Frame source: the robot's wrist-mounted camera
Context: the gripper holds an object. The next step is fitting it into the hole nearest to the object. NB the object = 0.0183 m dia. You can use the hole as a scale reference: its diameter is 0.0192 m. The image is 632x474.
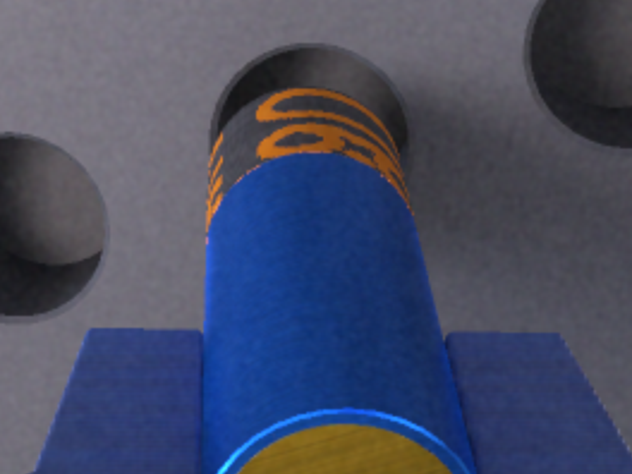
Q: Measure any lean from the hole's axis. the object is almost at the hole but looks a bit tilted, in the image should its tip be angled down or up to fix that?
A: its tip should be angled down.

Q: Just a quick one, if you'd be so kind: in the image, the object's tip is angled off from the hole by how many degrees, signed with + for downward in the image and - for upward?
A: -6°

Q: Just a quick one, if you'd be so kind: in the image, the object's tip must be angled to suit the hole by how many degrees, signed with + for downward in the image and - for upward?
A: +6°

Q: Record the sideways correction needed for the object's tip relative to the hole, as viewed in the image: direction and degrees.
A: Right, 7°

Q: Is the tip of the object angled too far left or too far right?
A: Too far left

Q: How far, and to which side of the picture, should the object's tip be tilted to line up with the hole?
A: 7° to the right

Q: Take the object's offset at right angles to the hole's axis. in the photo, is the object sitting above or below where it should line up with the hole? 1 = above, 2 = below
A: 2

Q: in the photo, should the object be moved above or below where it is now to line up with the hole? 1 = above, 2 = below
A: 1

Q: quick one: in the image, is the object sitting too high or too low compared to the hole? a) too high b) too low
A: b
